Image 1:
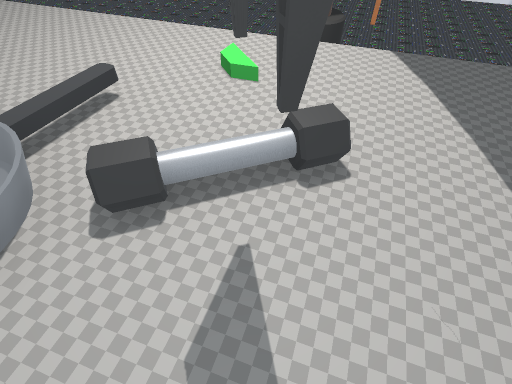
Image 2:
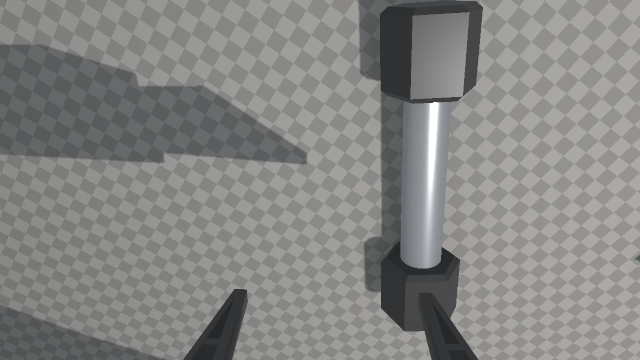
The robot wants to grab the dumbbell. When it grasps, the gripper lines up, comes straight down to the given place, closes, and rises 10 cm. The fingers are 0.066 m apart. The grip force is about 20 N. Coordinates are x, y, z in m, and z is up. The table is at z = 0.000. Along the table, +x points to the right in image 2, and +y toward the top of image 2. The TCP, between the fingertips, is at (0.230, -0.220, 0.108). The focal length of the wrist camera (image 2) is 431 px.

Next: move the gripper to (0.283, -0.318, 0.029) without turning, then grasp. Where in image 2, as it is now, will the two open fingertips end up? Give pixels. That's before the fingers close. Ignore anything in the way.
(363, 336) and (466, 338)

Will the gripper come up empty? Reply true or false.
true
